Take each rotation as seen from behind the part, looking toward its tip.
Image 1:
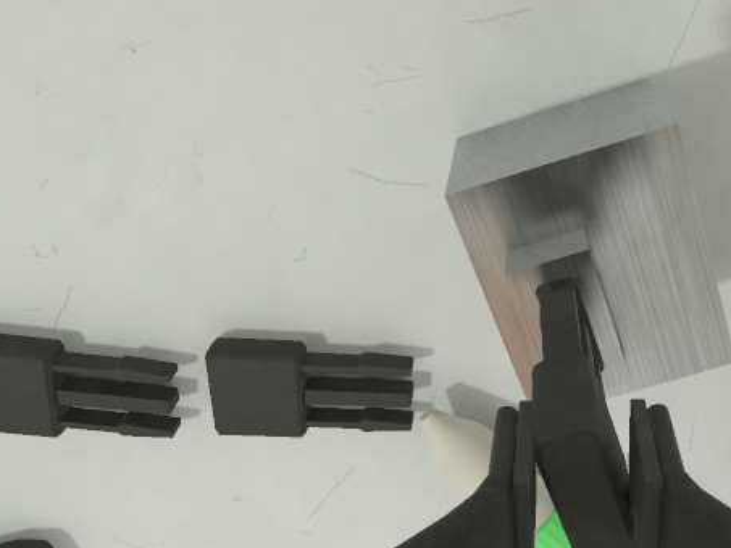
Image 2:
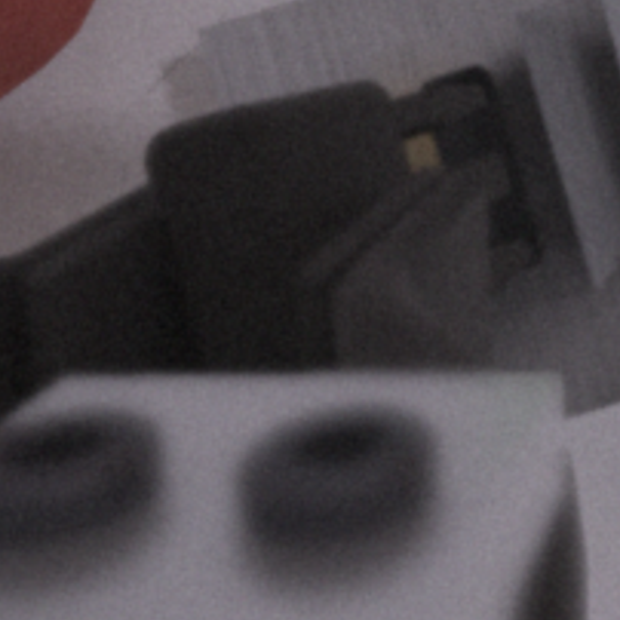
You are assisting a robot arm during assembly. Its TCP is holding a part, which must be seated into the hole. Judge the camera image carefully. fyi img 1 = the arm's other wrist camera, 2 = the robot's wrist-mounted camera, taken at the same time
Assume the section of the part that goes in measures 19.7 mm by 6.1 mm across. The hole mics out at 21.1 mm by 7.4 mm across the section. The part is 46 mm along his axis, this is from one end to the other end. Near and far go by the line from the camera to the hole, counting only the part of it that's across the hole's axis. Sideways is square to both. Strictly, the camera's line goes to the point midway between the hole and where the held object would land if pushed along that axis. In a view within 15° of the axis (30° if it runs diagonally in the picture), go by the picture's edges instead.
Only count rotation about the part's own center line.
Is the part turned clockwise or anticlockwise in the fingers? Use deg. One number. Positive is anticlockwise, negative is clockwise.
+17

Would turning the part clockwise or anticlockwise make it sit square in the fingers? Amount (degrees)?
17 deg clockwise
